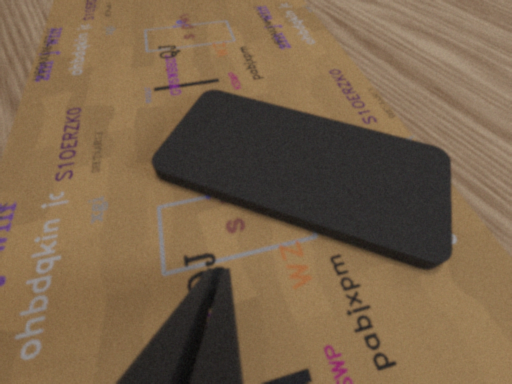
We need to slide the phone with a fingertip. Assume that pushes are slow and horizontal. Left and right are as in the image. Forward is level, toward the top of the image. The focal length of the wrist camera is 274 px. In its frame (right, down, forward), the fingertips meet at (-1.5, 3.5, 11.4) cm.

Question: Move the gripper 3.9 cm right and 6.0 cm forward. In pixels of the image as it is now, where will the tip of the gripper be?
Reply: (299, 163)

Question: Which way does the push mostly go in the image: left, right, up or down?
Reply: up

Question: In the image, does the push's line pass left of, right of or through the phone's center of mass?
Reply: Through it

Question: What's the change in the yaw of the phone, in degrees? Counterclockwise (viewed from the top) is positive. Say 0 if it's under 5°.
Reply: 0
